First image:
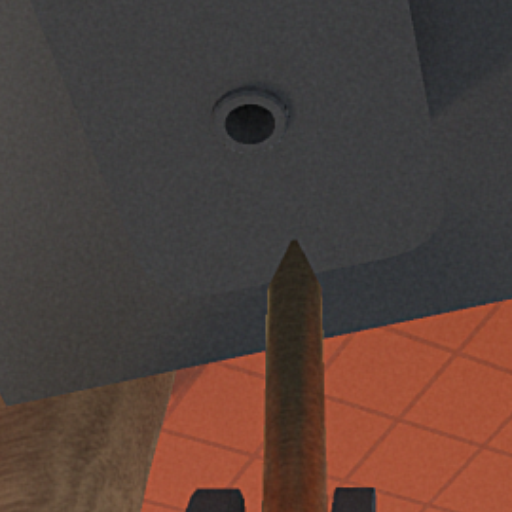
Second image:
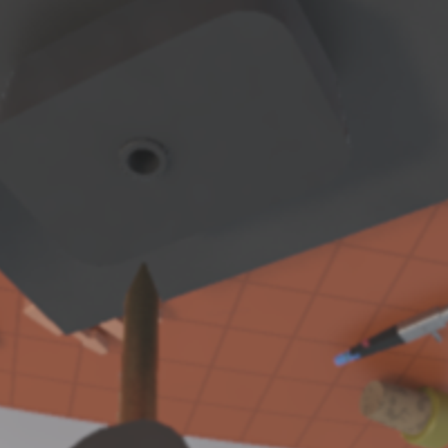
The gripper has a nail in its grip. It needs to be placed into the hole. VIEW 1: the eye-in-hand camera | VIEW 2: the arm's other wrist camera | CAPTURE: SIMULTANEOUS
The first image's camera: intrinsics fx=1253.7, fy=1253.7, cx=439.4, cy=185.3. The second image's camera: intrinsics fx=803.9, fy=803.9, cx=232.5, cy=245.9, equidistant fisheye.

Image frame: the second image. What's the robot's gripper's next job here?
Swing the nail's back end 5 deg to the far side, pivoting on its tip. Shift the nail 0.22 cm left and 0.34 cm to the near side. Then guide it straight in.
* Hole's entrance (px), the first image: [250, 124]
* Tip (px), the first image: [294, 242]
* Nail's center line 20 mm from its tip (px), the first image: [294, 369]
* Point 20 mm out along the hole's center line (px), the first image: [256, 230]
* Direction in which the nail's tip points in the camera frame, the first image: [-0.10, -0.58, 0.81]
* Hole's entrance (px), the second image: [143, 161]
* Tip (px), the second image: [143, 264]
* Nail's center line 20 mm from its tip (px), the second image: [140, 352]
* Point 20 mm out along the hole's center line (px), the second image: [134, 236]
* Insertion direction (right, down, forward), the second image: [0.00, -0.70, 0.71]
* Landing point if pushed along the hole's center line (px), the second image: [153, 177]
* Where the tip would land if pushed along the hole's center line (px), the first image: [282, 119]
